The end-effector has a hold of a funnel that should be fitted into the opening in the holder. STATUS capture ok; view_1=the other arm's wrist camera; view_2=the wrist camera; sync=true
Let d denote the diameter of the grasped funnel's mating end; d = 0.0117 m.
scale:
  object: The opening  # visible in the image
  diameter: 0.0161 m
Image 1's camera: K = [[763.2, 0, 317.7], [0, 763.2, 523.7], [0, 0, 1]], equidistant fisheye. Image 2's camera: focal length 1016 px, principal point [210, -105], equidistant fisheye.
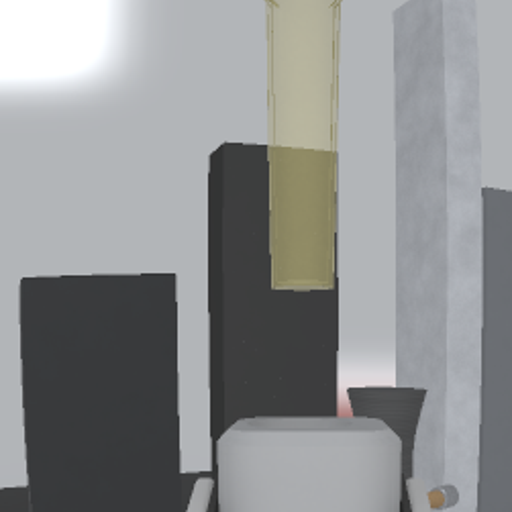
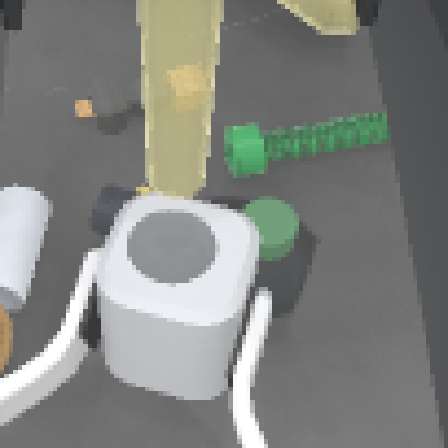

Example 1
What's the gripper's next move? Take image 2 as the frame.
It's lined up and straight, so guide it straight in.
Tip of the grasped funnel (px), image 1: [302, 287]
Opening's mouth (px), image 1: [299, 423]
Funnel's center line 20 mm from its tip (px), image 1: [302, 160]
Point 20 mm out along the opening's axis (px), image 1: [299, 291]
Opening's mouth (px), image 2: [171, 246]
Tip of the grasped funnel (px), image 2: [176, 177]
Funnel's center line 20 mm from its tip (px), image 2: [178, 98]
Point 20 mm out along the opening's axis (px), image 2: [172, 181]
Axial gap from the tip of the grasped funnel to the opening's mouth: 21 mm
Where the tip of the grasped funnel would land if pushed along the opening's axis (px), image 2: [175, 244]
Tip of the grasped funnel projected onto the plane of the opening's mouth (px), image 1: [302, 422]
